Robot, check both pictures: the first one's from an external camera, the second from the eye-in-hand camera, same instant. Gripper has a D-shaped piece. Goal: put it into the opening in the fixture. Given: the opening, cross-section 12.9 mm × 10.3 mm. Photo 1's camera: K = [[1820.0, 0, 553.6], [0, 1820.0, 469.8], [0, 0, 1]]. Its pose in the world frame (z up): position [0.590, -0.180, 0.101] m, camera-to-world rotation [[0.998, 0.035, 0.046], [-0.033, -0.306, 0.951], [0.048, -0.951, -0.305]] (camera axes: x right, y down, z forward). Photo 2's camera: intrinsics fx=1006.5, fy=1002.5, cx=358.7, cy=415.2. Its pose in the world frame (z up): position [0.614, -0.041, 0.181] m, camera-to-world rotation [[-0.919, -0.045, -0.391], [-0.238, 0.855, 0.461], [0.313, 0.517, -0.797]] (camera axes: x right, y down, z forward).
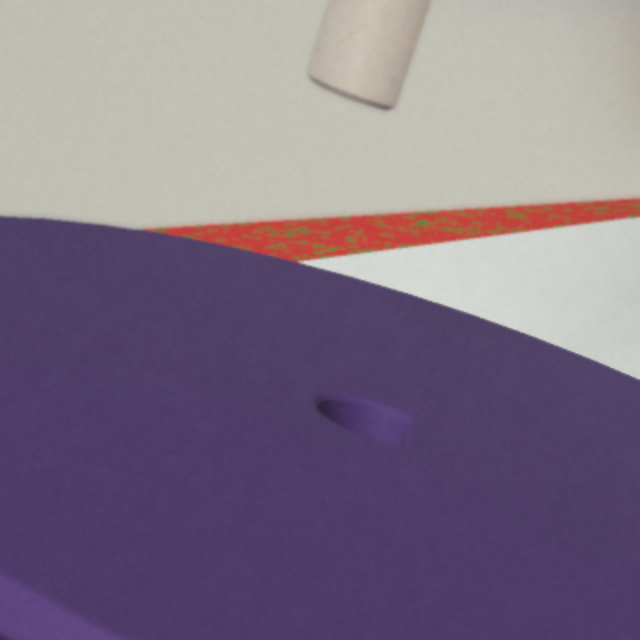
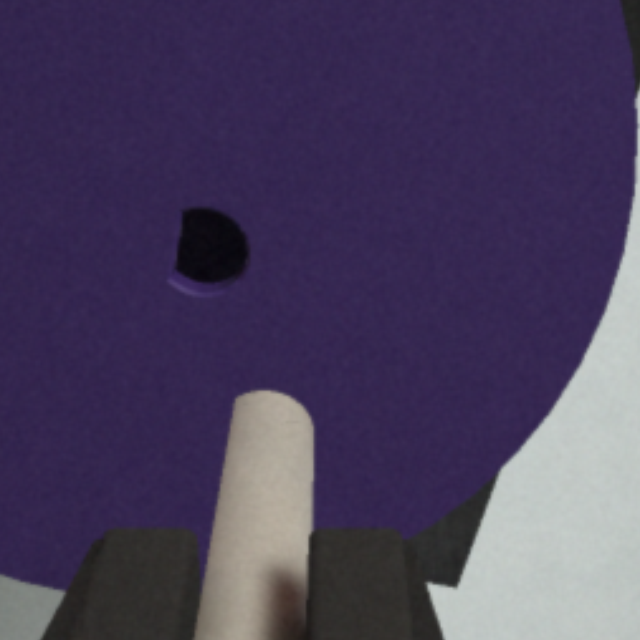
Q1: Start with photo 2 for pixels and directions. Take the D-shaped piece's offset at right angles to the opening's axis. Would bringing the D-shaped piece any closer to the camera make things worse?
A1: No
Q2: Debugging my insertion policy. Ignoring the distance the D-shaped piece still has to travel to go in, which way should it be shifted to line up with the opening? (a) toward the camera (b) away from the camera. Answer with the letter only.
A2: a
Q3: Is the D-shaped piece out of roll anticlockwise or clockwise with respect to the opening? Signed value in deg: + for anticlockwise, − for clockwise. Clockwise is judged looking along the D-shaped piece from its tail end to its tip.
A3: +13
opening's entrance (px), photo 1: [373, 419]
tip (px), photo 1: [356, 95]
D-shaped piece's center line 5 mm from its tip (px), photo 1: [371, 51]
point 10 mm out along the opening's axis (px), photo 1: [402, 335]
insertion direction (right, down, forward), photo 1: [-0.34, 0.90, 0.28]
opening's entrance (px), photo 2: [202, 252]
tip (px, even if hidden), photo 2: [265, 431]
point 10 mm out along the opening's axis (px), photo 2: [194, 277]
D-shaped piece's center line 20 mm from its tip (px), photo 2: [255, 523]
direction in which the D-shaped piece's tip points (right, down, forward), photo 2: [-0.03, -0.48, 0.88]
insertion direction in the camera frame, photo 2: [-0.03, -0.48, 0.88]
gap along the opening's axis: 31.4 mm
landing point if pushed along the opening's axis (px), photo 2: [276, 328]
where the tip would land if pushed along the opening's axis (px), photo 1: [270, 360]
